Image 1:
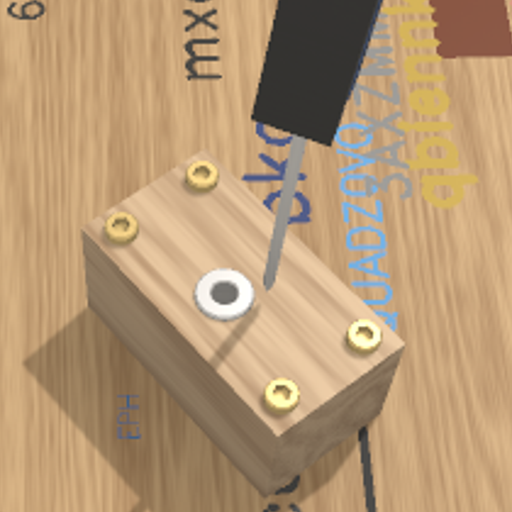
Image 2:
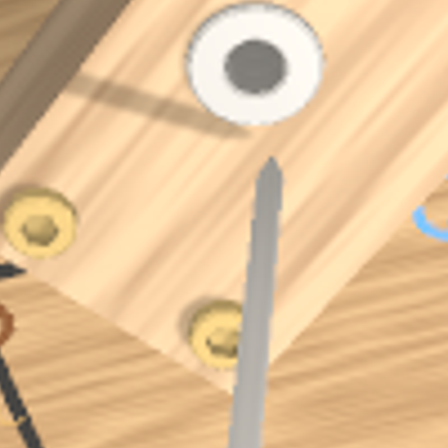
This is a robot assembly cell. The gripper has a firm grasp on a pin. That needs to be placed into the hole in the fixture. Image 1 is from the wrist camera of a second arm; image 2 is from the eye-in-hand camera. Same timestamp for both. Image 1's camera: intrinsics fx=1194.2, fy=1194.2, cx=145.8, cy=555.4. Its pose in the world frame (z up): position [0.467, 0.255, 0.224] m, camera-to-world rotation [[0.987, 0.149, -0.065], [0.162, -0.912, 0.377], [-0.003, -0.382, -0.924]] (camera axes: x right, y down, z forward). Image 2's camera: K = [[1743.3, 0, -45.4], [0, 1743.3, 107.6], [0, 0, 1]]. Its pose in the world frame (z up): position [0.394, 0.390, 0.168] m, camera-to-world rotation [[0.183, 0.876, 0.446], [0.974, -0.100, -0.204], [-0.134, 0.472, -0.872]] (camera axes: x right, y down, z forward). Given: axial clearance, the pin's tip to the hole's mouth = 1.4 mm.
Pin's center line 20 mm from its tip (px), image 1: (279, 229)
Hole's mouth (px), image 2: (254, 69)
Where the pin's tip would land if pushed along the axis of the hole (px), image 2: (271, 149)
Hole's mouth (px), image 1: (224, 292)
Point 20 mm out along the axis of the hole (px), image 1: (231, 223)
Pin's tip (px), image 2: (272, 157)
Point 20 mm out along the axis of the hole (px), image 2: (259, 194)
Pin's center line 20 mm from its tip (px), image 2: (258, 300)
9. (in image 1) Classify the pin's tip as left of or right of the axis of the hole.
Right
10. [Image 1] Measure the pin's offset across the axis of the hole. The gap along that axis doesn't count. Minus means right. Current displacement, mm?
-8 mm
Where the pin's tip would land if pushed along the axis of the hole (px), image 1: (266, 295)
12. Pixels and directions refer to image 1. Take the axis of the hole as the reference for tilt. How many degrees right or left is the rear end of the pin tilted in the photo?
2° right.
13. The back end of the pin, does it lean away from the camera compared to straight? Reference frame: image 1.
No
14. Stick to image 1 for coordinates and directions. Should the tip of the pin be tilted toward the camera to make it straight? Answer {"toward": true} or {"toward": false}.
{"toward": true}
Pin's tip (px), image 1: (266, 290)
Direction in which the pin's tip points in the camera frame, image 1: [-0.02, 0.30, 0.95]
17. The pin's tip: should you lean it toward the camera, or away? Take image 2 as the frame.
away
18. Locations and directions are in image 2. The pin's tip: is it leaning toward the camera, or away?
toward
